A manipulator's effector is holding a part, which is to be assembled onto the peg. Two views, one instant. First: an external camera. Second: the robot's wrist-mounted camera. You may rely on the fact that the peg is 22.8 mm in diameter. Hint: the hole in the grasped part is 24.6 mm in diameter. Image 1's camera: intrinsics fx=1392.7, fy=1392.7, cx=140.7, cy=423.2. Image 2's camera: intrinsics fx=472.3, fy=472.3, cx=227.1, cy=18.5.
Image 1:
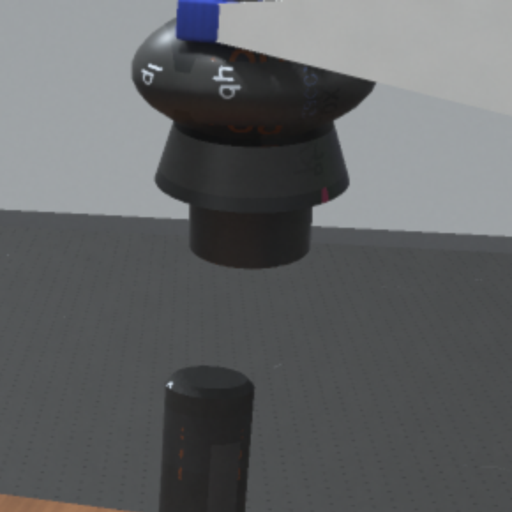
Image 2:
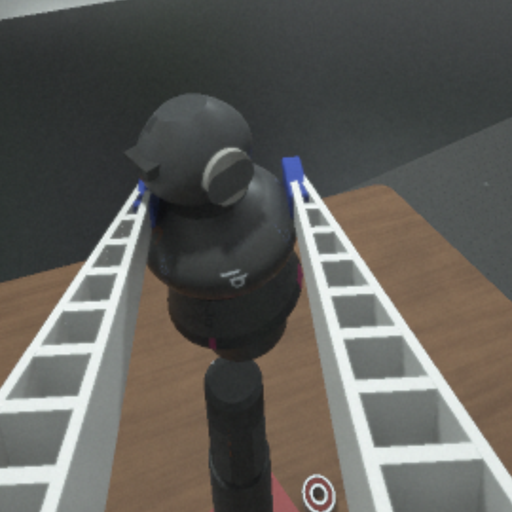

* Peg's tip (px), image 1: [210, 376]
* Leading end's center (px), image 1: [249, 245]
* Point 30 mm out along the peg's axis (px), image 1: [218, 261]
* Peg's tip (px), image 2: [232, 376]
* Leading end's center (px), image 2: [245, 319]
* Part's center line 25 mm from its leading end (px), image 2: [229, 264]
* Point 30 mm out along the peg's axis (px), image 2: [227, 315]
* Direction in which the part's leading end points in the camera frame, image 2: [0.23, 0.92, 0.30]
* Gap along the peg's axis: 34 mm
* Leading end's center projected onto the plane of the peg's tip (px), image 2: [250, 390]
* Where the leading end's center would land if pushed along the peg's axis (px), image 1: [240, 374]

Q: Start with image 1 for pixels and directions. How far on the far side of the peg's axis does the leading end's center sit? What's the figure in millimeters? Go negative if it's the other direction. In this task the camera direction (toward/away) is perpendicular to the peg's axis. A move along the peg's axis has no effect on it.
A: 4

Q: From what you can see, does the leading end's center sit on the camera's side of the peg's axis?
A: No

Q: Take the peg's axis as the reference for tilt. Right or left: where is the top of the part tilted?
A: left

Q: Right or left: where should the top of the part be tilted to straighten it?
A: right

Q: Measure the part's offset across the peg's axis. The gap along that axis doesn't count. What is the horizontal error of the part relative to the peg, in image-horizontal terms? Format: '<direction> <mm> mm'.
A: right 7 mm

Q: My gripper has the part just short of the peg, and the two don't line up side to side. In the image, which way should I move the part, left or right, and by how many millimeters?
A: Left, 7 mm

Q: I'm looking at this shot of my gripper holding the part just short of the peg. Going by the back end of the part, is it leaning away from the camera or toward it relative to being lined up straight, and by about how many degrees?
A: Toward the camera, 10°

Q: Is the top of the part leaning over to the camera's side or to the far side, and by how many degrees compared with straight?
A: To the camera's side, 10 degrees.
